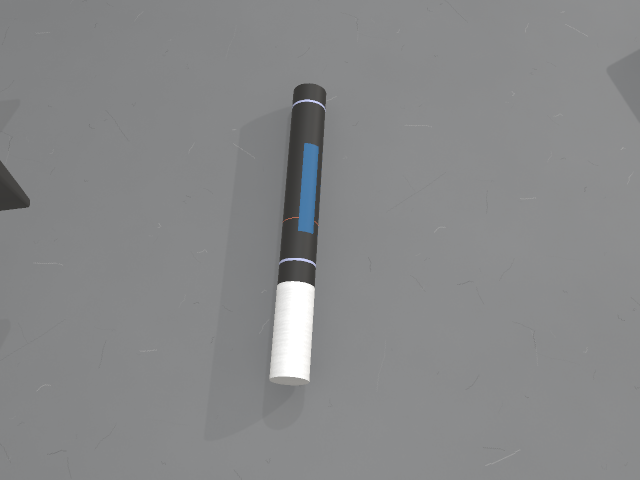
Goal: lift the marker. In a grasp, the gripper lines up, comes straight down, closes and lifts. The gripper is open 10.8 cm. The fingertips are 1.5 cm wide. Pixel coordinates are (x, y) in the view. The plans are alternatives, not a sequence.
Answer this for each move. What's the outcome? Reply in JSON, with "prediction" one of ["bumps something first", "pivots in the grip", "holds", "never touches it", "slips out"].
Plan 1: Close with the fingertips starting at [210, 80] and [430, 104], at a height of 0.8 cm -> {"prediction": "holds"}
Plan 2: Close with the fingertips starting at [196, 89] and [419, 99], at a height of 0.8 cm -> {"prediction": "holds"}
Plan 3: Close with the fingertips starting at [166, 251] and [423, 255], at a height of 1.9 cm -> {"prediction": "never touches it"}
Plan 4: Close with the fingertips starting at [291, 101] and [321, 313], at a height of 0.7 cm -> {"prediction": "bumps something first"}
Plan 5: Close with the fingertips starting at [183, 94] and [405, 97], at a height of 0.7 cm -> {"prediction": "holds"}
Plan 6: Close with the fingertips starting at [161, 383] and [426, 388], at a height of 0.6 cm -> {"prediction": "holds"}
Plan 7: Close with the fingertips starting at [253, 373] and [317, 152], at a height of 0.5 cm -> {"prediction": "bumps something first"}
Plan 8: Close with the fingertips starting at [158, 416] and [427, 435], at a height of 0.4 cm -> {"prediction": "never touches it"}
